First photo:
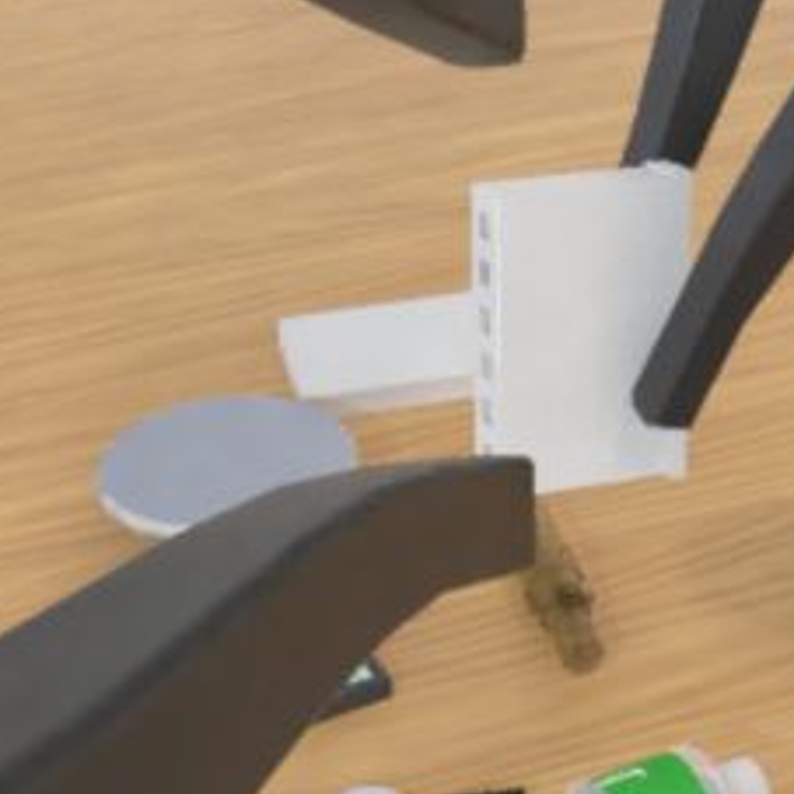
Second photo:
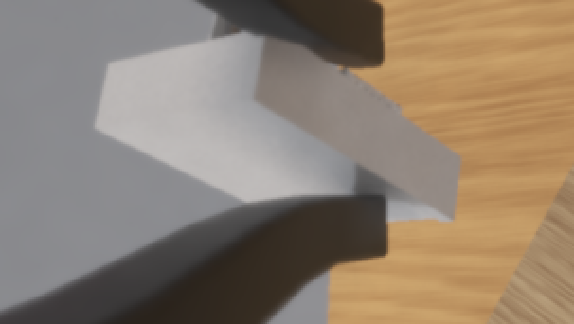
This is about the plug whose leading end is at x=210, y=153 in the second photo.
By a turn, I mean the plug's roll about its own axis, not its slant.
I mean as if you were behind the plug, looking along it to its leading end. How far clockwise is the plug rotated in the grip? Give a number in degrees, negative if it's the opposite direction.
+19
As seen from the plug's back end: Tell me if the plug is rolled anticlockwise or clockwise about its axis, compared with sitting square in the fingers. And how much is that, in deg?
19° clockwise
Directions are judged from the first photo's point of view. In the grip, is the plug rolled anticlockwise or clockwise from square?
anticlockwise
